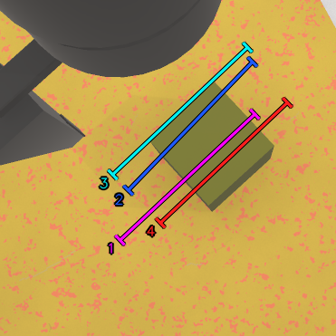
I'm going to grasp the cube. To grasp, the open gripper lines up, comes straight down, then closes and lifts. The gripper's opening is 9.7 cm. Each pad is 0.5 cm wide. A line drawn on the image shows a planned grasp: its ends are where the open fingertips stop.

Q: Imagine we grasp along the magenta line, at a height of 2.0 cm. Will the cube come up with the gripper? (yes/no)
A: yes
